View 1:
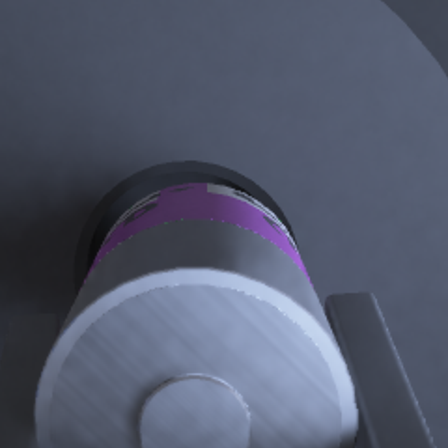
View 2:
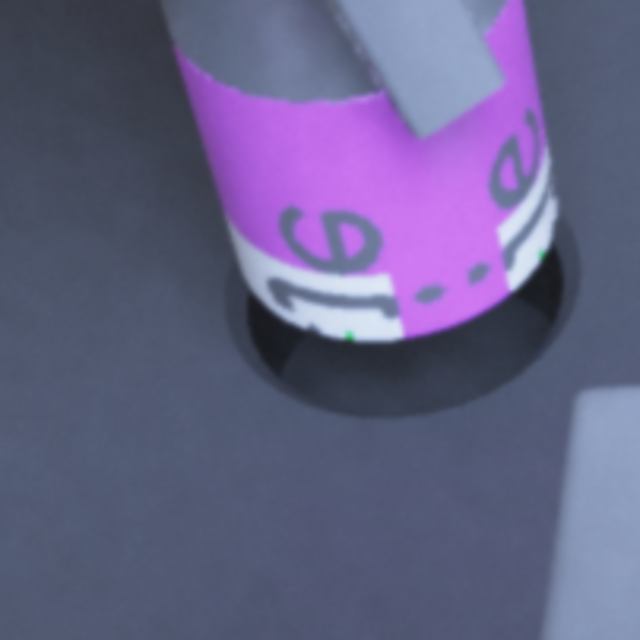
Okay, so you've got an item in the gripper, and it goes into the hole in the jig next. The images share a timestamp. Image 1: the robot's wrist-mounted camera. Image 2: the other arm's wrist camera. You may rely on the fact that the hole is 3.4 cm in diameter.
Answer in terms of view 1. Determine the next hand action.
Shift the item 0.2 cm left. Then slide it straight in.
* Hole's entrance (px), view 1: (187, 274)
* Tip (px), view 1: (198, 286)
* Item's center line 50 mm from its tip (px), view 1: (195, 390)
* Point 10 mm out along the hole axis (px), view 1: (187, 286)
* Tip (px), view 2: (397, 222)
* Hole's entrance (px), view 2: (403, 279)
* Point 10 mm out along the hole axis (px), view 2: (390, 215)
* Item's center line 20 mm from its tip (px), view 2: (364, 81)
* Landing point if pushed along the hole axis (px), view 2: (410, 289)
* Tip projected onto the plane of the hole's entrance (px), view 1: (197, 273)
